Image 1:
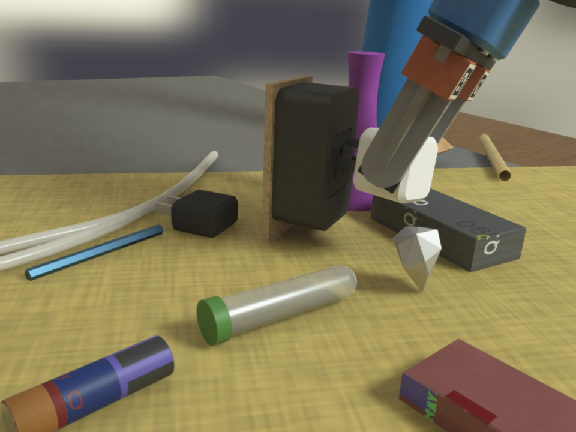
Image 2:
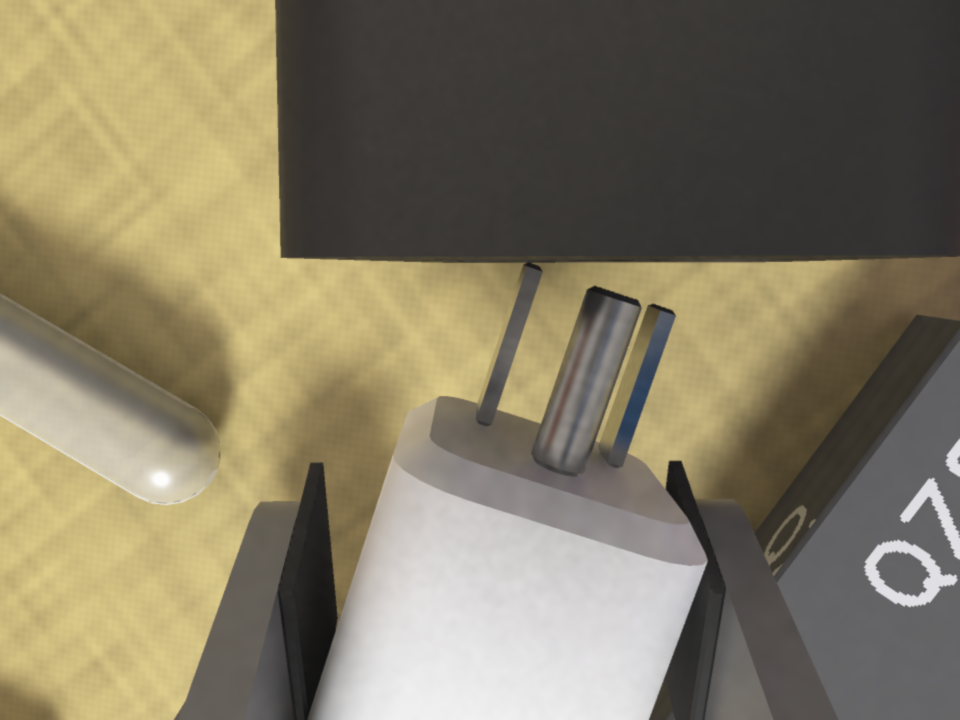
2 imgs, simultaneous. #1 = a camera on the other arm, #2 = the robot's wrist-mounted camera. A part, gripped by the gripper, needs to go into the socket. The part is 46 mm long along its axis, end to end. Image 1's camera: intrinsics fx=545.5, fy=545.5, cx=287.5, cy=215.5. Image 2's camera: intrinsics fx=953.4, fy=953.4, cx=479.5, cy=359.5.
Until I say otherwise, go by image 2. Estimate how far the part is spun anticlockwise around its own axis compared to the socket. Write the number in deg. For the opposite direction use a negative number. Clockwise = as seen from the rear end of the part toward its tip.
-8.0
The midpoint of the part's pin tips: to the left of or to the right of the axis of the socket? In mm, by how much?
0.3 mm right
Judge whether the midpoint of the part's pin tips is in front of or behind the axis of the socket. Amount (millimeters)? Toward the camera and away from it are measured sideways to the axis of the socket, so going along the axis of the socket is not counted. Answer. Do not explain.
5.9 mm in front
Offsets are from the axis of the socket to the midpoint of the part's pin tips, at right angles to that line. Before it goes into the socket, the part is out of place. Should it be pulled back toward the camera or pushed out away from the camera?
Pushed out
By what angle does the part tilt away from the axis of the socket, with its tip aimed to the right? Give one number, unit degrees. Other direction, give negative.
+18.3
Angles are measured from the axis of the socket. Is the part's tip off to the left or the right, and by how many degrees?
The right, 18.3°
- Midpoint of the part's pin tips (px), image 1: (345, 152)
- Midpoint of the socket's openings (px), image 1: (340, 162)
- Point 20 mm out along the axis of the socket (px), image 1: (376, 168)
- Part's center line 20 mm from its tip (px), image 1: (377, 160)
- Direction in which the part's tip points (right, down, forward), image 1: [-0.71, -0.27, 0.65]
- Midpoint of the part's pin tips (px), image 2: (606, 288)
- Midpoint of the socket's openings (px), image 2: (602, 260)
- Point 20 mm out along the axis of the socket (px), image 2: (600, 470)
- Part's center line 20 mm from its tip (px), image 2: (533, 499)
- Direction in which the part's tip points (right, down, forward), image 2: [0.31, -0.94, -0.12]
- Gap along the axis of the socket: 2.5 mm
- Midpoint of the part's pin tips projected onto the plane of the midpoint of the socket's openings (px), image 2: (606, 260)
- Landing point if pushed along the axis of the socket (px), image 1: (341, 151)
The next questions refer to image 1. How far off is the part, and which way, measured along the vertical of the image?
5.8 mm toward the top
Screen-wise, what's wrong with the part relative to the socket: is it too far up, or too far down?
It's too far up on the screen.
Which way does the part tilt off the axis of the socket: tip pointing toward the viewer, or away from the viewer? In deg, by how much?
17.8° away
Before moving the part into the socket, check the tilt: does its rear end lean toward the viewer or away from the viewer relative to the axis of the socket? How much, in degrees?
17.8° toward
